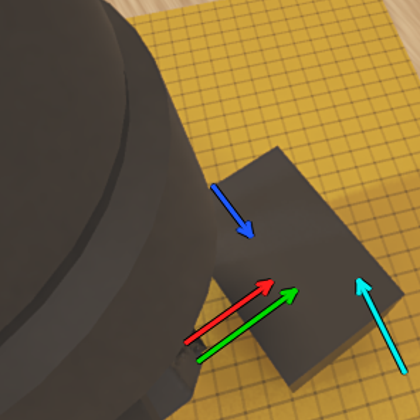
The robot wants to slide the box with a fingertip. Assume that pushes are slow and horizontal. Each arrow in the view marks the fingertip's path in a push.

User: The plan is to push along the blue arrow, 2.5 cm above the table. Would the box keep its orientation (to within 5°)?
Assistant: Yes
